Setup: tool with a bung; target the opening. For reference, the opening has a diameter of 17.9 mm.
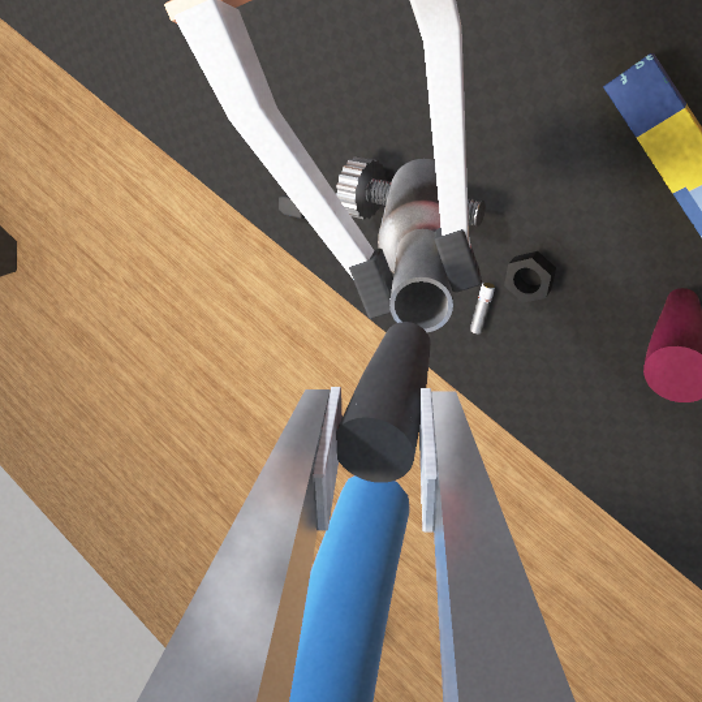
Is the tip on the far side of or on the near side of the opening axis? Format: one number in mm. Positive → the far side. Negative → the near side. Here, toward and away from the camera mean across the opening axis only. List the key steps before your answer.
Tip at (407, 342), opening at (421, 305)
Gap along the axis ≈ 17.8 mm
Pushed straight in, it lands at (409, 313)
Its miss has a component of 7.9 px to the far side
Scale that way ≈ 2.64 px/mm
Offset = 7.9 / 2.64 = 3.0 mm
=> 3.0

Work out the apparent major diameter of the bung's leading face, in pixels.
47 px

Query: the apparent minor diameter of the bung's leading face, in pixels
39 px

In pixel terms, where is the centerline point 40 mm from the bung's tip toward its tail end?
(377, 435)

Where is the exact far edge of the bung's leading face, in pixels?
(406, 361)

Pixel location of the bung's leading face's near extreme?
(408, 322)

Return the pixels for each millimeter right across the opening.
3.0

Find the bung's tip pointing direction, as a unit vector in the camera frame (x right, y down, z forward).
[0.18, -0.40, 0.90]

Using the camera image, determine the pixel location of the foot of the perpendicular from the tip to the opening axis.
(420, 334)
